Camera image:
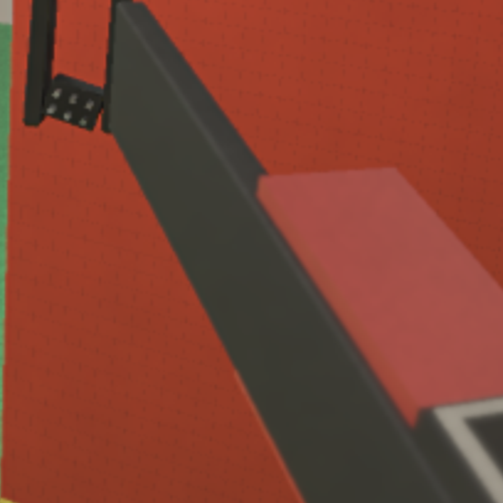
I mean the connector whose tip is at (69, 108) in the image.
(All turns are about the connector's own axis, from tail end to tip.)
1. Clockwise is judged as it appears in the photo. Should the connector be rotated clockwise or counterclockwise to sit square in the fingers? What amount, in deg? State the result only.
15° counterclockwise
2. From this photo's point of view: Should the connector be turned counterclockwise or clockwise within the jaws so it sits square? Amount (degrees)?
15° counterclockwise
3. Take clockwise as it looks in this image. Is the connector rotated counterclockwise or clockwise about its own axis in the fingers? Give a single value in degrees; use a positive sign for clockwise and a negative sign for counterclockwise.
+15
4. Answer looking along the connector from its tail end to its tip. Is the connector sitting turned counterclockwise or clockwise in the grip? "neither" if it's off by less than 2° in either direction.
Counterclockwise
